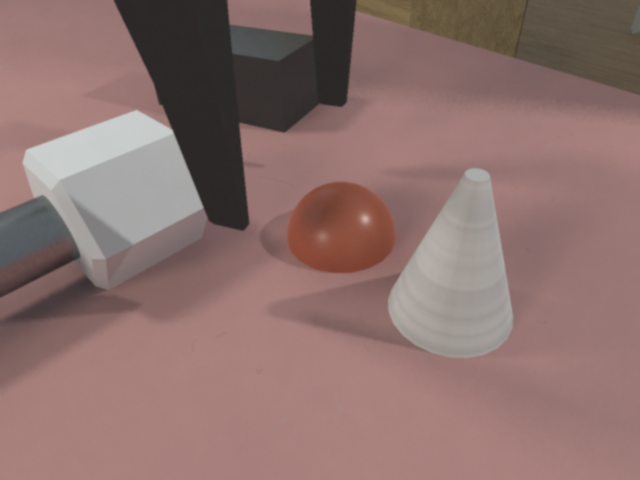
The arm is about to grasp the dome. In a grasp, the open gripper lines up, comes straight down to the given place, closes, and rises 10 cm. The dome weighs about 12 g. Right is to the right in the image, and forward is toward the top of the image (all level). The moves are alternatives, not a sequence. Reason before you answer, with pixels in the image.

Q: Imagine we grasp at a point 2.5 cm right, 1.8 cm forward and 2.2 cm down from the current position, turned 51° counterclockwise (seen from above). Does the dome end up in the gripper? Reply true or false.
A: Open fingertips: (306, 135) and (420, 231)
Their height above the table: 1.2 cm
Way in: clear.
The fingers overlap it by 0.6 cm from their tips.
They only catch its edge, so the first finger pushes it aside.
Answer: false

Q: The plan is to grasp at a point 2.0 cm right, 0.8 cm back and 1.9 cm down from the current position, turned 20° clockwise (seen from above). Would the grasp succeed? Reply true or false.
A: Open fingertips: (260, 267) and (409, 160)
Their height above the table: 1.4 cm
Way in: clear.
The fingers overlap it by 0.7 cm from their tips.
They meet a corner or a slope.
That's too steep for friction to hold.
Answer: false
